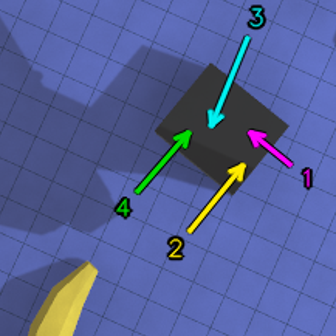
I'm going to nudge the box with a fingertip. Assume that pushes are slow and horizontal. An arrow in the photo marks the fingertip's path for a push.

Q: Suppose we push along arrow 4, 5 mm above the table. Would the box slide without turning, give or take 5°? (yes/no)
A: no
